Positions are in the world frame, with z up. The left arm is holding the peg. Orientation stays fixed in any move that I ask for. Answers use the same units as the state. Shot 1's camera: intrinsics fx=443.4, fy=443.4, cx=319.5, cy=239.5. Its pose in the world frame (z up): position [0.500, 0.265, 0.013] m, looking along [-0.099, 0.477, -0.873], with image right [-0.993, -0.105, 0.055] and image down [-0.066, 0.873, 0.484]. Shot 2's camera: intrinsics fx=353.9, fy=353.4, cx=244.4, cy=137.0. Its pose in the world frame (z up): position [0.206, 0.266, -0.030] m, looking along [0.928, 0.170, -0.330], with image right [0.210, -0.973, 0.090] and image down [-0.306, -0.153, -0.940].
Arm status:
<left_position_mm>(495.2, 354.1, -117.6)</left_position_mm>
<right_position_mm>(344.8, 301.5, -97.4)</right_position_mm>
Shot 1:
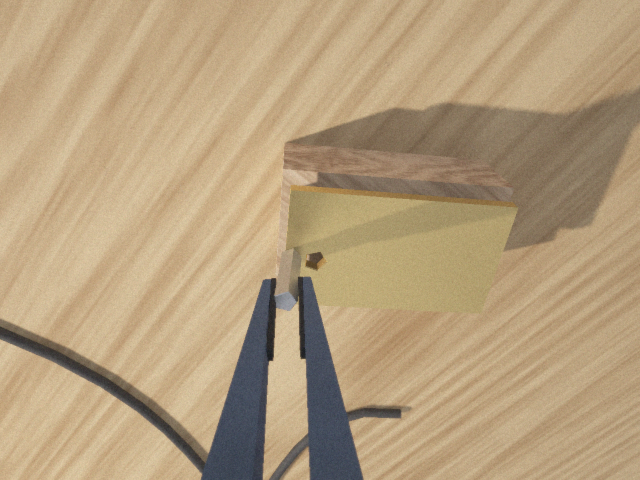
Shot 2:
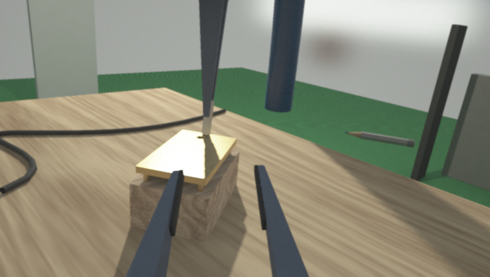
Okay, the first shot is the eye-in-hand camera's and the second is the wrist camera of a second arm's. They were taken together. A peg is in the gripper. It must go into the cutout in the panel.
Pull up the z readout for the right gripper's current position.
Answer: -97.4 mm
